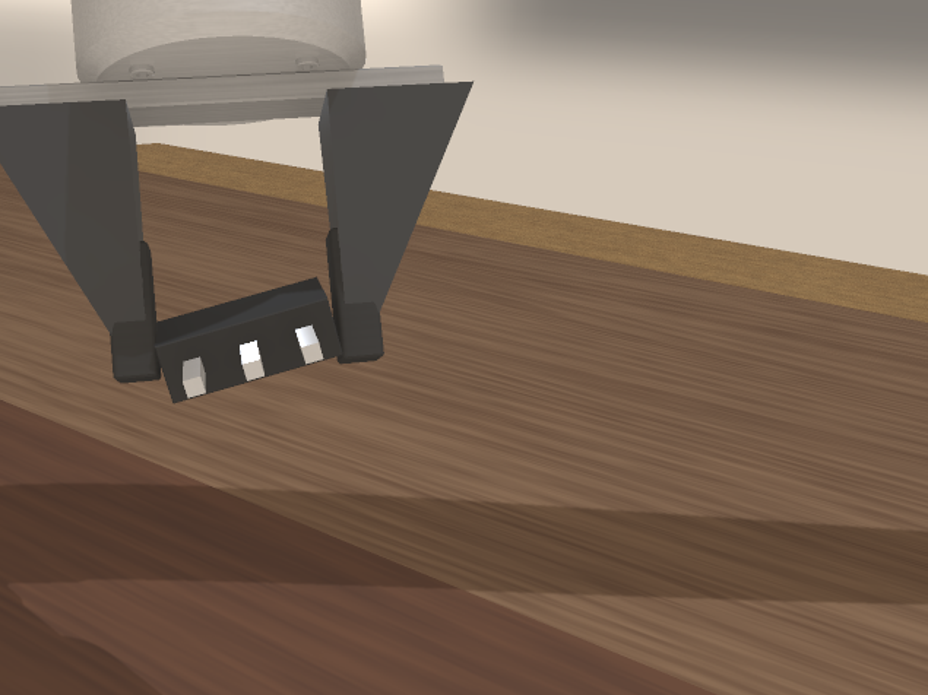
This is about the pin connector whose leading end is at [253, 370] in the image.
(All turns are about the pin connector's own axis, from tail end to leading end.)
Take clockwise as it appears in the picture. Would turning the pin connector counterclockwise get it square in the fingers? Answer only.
no
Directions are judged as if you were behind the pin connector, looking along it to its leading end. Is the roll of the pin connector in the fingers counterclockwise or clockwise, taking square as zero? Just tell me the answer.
clockwise
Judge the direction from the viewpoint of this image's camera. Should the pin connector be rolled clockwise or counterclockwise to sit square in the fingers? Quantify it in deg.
clockwise, 12°
